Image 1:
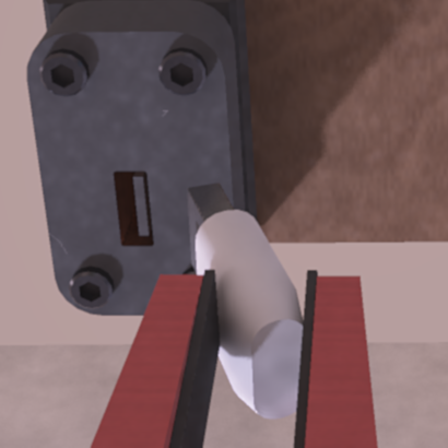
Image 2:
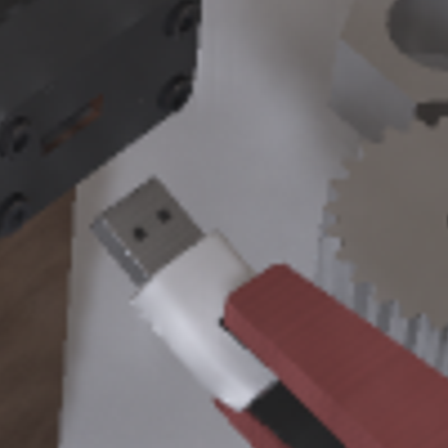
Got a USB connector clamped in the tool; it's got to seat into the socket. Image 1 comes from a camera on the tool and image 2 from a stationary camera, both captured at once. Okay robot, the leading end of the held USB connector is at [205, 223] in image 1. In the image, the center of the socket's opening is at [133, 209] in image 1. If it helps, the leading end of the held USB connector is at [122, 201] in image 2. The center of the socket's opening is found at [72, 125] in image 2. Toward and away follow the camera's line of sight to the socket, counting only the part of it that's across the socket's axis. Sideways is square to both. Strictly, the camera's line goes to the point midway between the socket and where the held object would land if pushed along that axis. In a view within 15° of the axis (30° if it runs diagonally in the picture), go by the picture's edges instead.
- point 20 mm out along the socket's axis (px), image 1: [106, 285]
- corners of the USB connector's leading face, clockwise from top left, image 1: [186, 187], [219, 181], [223, 257], [191, 263]
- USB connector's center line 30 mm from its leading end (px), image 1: [268, 348]
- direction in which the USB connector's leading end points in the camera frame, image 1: [-0.35, -0.41, 0.84]
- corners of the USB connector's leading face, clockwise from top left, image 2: [97, 215], [155, 174], [146, 187], [88, 228]
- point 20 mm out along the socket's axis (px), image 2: [171, 200]
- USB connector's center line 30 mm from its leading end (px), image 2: [253, 360]
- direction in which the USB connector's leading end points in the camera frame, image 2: [-0.65, -0.72, 0.25]
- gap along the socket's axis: 8.6 mm
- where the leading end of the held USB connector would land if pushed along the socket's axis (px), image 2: [81, 169]
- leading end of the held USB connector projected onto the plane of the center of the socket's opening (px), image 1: [212, 193]

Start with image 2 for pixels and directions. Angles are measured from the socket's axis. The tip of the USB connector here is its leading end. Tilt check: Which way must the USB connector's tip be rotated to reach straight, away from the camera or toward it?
The tip must be rotated 17° away from the camera.

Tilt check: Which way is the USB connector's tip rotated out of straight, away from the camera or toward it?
The tip is rotated 17° toward the camera.

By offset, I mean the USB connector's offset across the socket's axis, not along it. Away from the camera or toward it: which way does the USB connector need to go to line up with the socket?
toward

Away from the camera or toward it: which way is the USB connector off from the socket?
away

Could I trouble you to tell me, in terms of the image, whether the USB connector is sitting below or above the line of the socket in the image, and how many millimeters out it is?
Below, 4.4 mm

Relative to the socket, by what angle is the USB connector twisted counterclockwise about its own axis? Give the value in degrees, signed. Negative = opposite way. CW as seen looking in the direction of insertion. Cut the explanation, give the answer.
-1

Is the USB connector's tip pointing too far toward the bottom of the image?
No

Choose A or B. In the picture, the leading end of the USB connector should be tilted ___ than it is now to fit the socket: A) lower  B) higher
A
